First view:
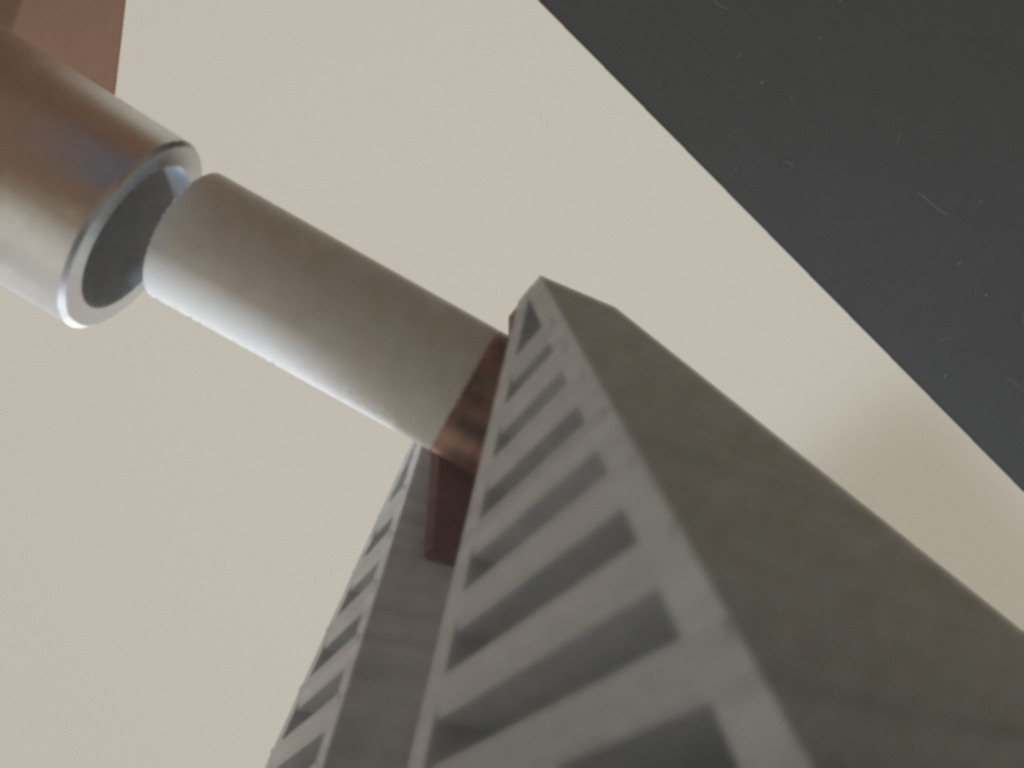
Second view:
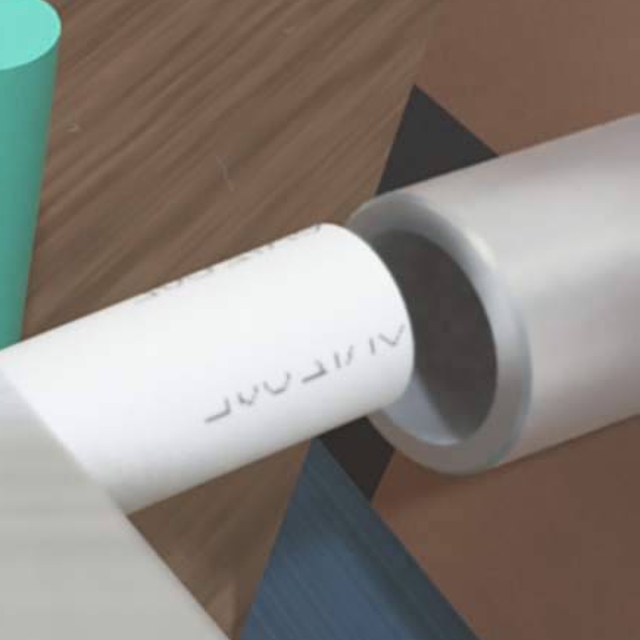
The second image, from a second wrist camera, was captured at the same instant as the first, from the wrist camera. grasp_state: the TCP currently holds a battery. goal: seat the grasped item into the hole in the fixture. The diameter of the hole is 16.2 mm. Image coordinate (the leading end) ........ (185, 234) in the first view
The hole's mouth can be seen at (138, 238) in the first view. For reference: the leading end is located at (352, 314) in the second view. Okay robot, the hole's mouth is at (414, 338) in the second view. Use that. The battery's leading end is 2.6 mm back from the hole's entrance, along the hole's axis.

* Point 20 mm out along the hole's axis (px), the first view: (315, 346)
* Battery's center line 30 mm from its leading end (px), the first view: (441, 377)
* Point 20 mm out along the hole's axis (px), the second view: (168, 423)
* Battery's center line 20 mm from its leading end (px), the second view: (110, 413)
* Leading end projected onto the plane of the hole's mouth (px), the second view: (382, 304)
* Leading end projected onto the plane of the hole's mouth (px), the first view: (162, 220)

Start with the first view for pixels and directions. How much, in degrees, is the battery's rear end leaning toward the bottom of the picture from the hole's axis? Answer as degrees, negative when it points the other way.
-2

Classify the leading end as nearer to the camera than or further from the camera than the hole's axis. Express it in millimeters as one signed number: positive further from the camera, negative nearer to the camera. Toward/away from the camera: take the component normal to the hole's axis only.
2.6

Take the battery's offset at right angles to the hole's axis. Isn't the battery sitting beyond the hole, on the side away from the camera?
Yes

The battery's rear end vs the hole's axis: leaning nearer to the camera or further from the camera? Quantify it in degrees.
Nearer, 4 degrees

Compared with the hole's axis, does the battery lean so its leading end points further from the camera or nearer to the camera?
Further

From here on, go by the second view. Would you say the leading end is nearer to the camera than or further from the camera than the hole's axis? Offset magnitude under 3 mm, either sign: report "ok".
ok

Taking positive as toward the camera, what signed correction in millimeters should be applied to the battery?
+2.2 mm
